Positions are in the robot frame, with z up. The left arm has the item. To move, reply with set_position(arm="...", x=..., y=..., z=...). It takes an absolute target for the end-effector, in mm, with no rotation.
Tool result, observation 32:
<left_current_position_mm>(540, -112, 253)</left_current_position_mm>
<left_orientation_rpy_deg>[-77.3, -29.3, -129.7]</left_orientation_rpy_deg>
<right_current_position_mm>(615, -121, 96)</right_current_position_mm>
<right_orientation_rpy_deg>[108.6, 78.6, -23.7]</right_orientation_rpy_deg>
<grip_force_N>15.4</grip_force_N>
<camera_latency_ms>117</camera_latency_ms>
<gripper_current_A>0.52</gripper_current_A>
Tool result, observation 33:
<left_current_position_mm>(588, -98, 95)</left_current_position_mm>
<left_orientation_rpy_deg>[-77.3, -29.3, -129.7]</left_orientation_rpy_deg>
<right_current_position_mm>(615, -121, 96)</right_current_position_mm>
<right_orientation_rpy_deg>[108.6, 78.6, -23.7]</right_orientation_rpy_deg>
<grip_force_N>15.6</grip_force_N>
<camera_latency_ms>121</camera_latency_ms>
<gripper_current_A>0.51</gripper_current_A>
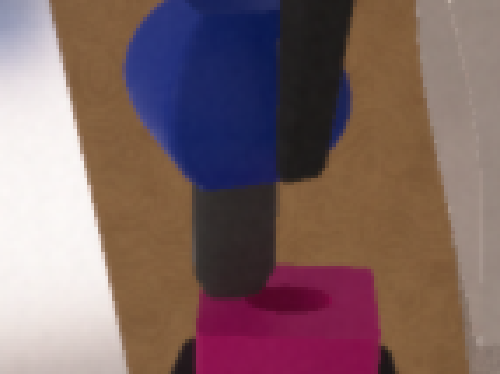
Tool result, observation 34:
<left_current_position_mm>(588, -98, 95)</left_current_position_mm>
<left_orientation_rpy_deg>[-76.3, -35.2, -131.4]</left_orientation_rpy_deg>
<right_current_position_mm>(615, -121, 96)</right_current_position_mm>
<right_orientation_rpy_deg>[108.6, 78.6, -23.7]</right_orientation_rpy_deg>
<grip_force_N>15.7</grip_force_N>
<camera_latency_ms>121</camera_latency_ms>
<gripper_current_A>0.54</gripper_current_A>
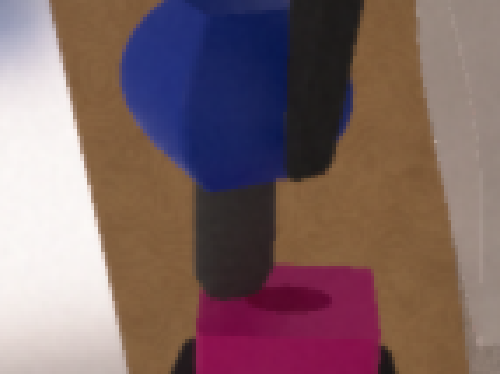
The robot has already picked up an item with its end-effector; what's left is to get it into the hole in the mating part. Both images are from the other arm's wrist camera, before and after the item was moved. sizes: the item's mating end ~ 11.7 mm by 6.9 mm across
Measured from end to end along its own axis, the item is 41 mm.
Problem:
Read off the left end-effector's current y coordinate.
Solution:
-98

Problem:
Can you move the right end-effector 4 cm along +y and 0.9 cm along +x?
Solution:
set_position(arm="right", x=624, y=-81, z=96)

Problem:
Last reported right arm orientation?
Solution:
[108.6, 78.6, -23.7]
